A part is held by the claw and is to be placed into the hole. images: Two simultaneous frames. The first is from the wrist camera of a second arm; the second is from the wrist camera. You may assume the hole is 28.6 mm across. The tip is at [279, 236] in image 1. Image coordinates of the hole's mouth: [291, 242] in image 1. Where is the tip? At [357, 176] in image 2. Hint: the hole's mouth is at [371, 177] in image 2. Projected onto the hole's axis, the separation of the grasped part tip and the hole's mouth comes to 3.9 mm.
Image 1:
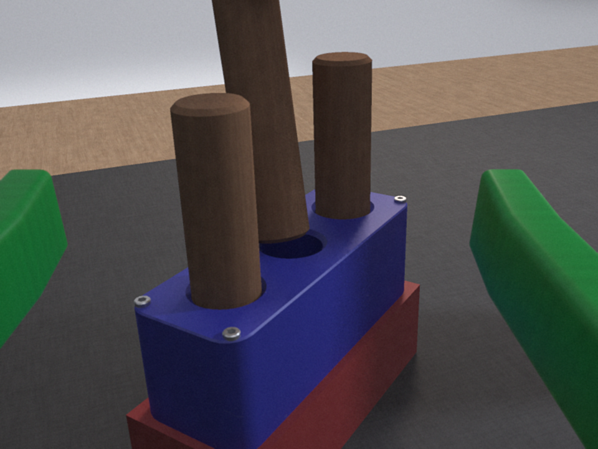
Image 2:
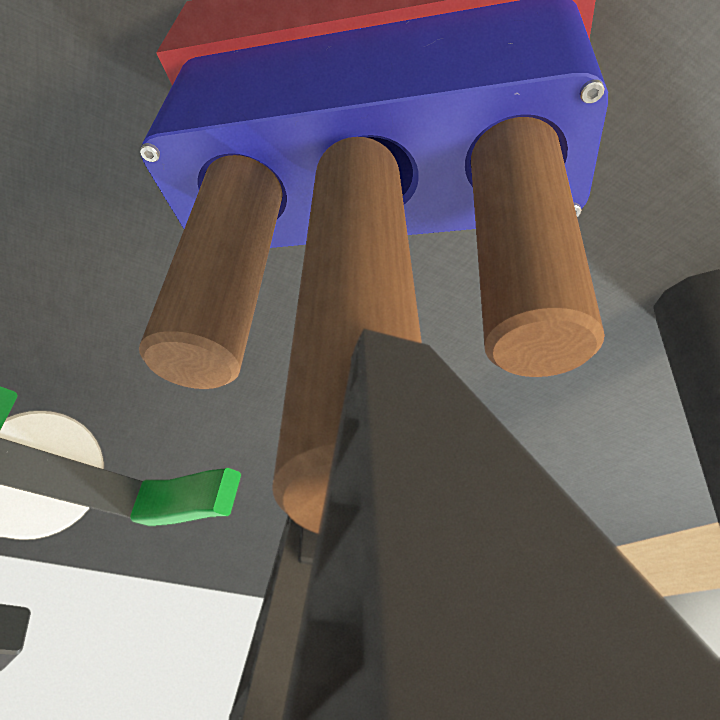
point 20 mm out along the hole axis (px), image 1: [290, 202]
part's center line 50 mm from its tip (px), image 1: [263, 126]
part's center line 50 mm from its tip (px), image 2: [357, 258]
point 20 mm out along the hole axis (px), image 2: [367, 216]
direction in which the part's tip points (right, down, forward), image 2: [0.00, -0.69, 0.73]
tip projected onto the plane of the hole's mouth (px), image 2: [358, 169]
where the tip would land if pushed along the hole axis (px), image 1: [279, 243]

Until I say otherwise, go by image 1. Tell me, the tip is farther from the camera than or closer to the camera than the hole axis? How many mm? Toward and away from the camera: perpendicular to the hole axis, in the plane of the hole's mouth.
closer, 1.0 mm

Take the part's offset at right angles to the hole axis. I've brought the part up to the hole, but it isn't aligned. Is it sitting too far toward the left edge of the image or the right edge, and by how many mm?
The left edge, 5.5 mm

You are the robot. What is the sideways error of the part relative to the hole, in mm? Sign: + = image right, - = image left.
-5.5 mm

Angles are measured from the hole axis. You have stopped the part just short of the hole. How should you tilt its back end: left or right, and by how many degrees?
Right, 5°

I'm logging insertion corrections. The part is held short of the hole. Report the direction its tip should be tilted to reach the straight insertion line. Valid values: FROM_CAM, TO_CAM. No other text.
FROM_CAM

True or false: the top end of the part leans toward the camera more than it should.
False

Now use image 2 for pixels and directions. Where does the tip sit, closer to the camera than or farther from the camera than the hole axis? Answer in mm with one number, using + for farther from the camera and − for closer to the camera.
-2.7

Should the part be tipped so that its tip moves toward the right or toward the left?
Its tip should move toward the right.

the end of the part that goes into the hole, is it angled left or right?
left
